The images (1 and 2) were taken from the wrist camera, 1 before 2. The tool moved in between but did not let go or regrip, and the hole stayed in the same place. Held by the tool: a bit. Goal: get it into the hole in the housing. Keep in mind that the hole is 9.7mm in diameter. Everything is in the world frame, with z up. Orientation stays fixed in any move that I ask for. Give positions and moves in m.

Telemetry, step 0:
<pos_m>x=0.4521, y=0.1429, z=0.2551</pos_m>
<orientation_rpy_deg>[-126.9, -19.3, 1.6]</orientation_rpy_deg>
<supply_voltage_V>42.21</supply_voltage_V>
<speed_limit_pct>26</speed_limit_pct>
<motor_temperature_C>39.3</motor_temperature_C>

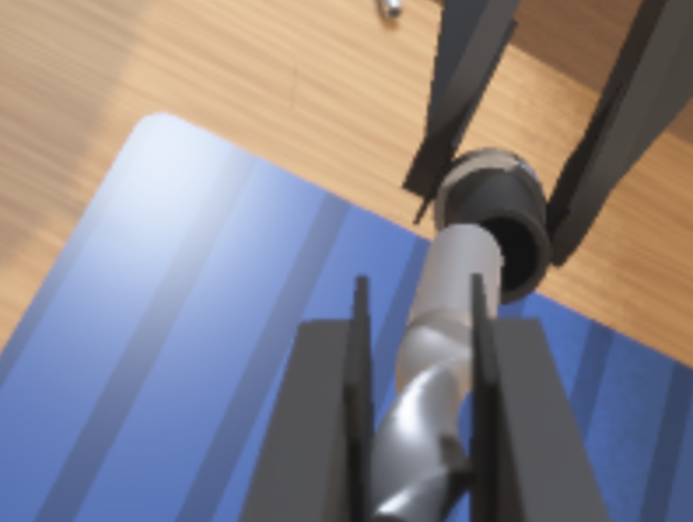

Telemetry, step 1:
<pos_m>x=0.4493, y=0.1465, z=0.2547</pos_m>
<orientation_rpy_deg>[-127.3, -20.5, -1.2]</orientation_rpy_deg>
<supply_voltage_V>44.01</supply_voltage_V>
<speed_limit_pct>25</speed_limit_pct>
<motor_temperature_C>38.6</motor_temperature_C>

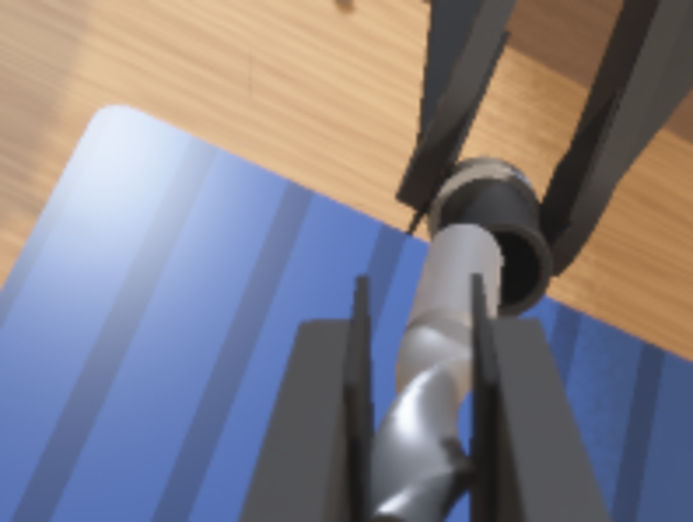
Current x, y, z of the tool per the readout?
x=0.4493, y=0.1465, z=0.2547

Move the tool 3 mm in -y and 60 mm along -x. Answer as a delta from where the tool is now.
x=-0.0600, y=-0.0030, z=0.0000

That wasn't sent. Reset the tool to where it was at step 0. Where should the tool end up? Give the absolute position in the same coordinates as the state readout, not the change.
x=0.4521, y=0.1429, z=0.2551

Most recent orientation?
[-127.3, -20.5, -1.2]
